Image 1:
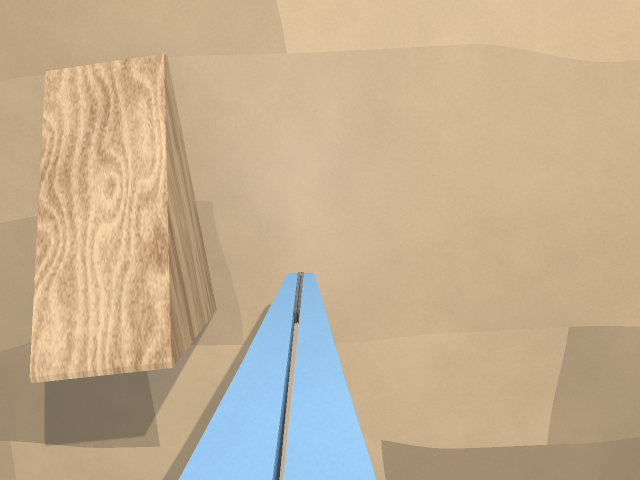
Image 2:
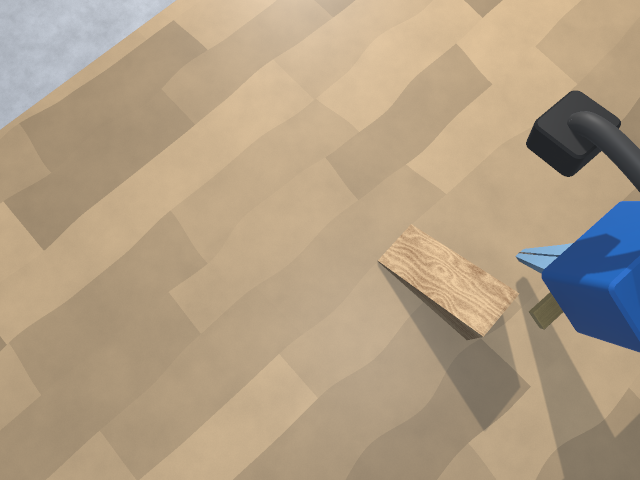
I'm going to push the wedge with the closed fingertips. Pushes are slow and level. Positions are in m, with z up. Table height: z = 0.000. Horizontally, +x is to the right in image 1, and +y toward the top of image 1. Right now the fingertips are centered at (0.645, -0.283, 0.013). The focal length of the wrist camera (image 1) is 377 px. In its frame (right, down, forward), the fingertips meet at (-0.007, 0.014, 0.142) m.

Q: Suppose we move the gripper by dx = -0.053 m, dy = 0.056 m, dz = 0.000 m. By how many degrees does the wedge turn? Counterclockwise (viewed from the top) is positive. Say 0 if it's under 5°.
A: 12

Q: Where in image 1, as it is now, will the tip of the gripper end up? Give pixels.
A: (149, 122)

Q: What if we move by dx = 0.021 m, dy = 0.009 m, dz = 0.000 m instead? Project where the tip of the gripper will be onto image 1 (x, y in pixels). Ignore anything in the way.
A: (356, 255)

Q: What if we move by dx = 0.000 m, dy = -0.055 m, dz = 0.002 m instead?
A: (302, 410)

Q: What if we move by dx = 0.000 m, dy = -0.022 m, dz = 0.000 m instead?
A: (301, 332)
